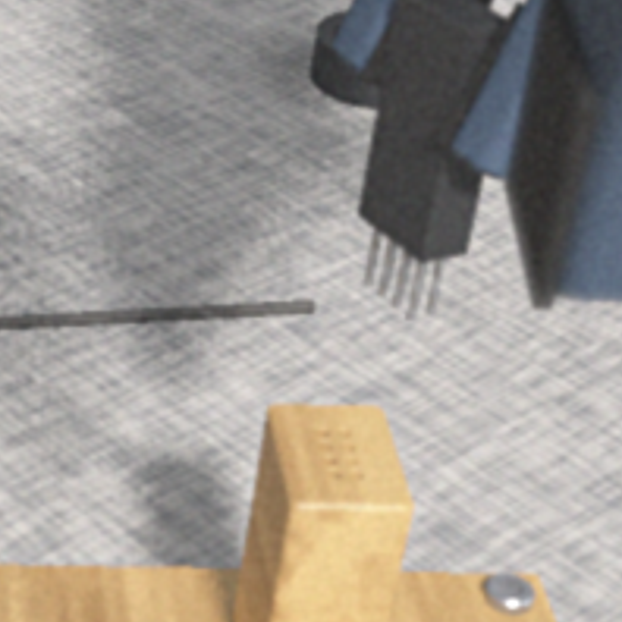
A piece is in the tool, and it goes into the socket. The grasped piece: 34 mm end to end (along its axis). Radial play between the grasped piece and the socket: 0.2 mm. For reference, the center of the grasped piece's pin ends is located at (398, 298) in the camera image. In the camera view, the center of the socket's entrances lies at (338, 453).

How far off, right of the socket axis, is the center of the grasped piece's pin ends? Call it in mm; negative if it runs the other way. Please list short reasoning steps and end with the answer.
Lower end at (398, 298), socket at (338, 453)
Gap along the axis ≈ 21.5 mm
Pushed straight in, it lands at (366, 457)
Its miss has a component of 28.4 px right
Scale that way ≈ 9.04 px/mm
Offset = 28.4 / 9.04 = 3.1 mm
=> 3.1

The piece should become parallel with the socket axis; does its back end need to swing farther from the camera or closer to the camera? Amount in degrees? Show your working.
Lower end at (398, 298)
30 mm back along its center line: (450, 39)
If it were straight, that would be at (448, 47)
The difference has a component of 9.0 px farther from the camera
At about 4.37 px/mm, that's 9.0 / 4.37 = 2.1 mm
Its back end leans asin(2.1 / 30) = 4° that way, so its lower end points closer to the camera
=> closer, 4°

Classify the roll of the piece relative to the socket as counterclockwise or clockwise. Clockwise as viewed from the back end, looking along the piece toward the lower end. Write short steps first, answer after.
Across its lower end, its midline runs from (385, 301) to (411, 296)
Matched to the socket, that would run from (382, 298) to (414, 299)
So it's rolled about 24° counterclockwise
=> counterclockwise

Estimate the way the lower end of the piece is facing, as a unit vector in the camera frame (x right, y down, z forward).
[-0.08, 0.87, 0.50]

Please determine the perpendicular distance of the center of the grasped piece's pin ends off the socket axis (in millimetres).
3.1 mm
